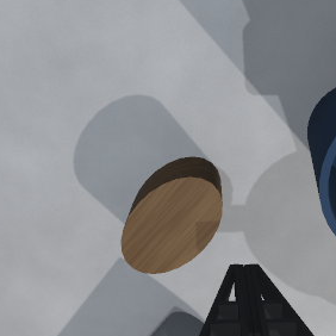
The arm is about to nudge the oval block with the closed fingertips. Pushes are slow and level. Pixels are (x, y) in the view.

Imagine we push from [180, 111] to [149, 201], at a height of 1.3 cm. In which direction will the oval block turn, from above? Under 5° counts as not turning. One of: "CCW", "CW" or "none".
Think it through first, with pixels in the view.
In the view, it goes mostly down.
The center of mass is at [173, 214].
The push's line passes left of the center of mass.
Pushing down, left of the center of mass, turns it counterclockwise.
Answer: CCW
